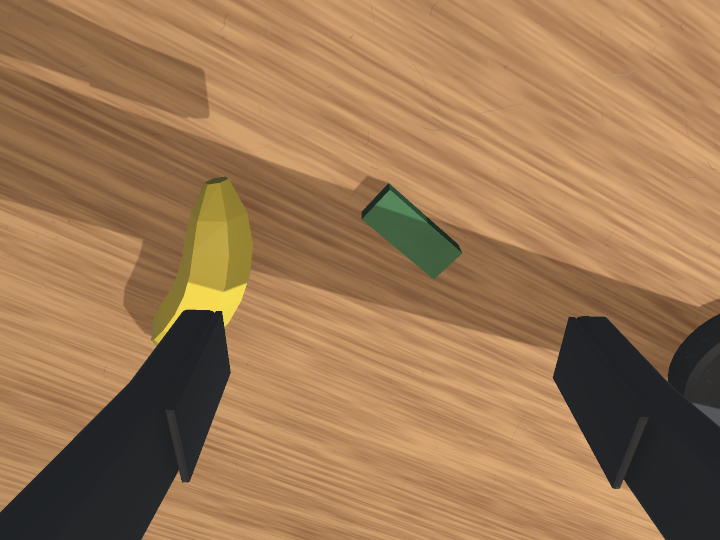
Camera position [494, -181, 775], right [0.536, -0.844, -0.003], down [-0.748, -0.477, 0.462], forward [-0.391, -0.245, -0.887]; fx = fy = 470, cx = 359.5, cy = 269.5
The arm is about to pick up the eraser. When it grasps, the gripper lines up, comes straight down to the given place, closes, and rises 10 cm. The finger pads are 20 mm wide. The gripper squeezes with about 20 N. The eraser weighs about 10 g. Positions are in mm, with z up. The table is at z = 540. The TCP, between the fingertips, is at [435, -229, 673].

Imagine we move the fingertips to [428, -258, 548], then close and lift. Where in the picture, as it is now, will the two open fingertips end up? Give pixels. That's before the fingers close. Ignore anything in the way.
[333, 233] and [502, 236]

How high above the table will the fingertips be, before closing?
8 mm

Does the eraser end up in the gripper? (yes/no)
yes
